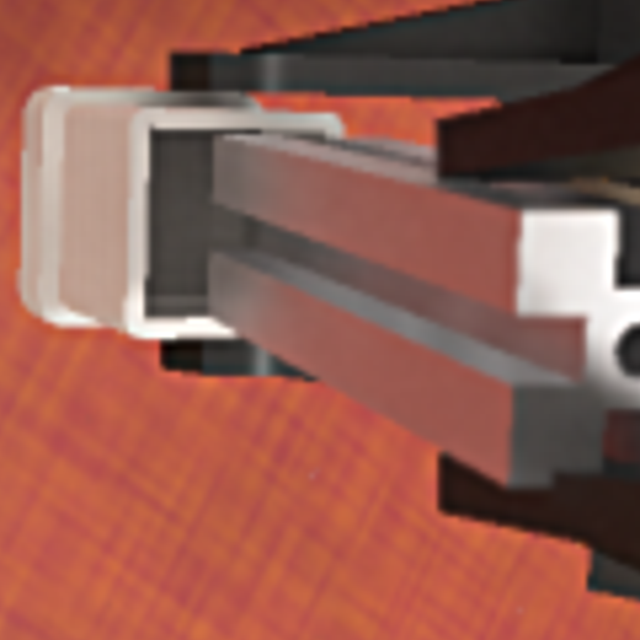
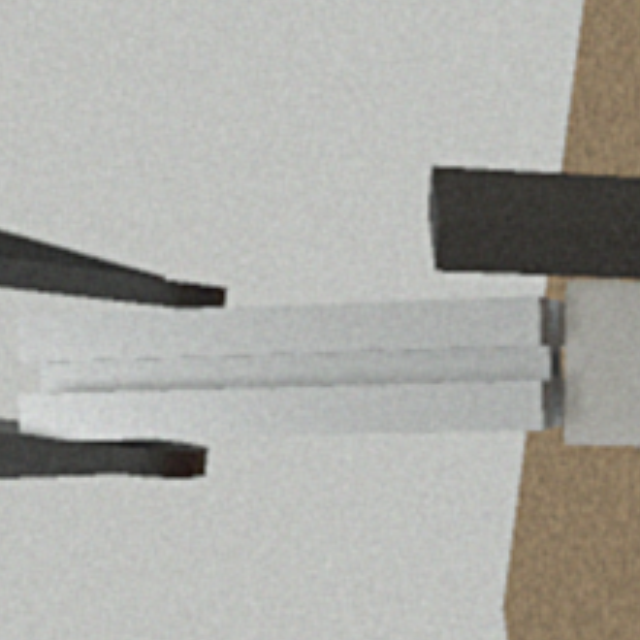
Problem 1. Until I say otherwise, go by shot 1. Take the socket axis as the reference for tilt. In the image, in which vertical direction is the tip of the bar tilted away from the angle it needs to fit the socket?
Up
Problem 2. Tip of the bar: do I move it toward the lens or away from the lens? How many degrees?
Toward the lens, 4°
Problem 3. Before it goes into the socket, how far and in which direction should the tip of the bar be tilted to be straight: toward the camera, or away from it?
4° toward the camera
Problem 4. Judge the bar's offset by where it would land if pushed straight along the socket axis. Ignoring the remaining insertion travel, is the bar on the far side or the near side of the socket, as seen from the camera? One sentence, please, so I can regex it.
It is on the far side.
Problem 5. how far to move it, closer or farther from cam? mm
closer, 5 mm
